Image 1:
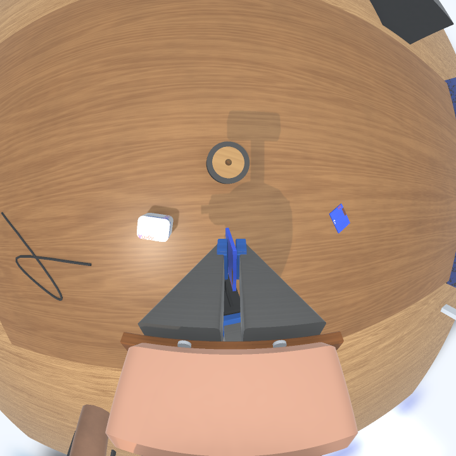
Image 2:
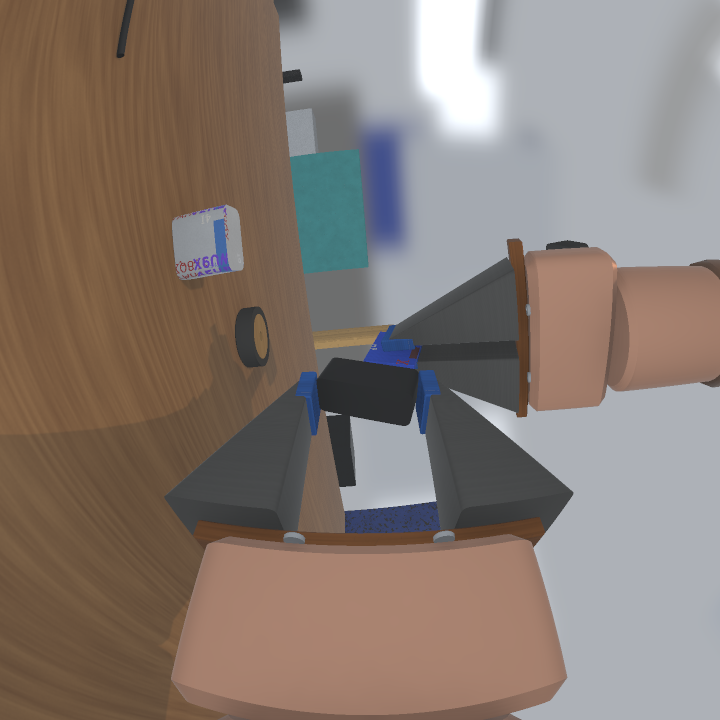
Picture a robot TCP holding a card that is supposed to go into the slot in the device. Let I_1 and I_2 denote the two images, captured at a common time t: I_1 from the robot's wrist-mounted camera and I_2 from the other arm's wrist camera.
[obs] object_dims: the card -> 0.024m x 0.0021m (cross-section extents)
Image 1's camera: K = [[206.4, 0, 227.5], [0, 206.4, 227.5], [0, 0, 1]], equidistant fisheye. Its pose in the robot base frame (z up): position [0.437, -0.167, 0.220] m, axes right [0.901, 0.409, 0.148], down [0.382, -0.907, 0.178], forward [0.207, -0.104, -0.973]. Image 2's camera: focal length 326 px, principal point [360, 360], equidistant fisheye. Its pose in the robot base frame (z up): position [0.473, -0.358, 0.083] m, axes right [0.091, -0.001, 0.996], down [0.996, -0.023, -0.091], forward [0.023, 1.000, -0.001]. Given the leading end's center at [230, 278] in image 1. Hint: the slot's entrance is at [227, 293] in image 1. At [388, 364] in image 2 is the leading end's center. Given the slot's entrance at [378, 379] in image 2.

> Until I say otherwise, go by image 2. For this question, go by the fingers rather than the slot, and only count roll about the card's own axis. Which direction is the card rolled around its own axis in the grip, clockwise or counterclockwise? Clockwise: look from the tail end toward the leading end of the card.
Counterclockwise
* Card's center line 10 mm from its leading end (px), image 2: [393, 354]
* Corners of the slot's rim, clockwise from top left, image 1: [222, 281], [225, 281], [233, 306], [230, 306]
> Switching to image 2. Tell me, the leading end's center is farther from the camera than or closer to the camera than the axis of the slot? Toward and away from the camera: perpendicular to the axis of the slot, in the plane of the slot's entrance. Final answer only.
Farther
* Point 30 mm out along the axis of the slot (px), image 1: [226, 261]
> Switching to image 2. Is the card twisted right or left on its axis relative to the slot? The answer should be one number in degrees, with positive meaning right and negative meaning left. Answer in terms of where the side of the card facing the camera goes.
-3
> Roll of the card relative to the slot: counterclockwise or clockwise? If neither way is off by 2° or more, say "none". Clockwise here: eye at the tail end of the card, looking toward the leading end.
Clockwise
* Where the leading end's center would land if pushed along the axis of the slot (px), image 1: [231, 293]
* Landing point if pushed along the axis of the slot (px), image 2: [380, 384]
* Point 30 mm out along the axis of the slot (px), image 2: [394, 345]
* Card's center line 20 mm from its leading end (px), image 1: [230, 254]
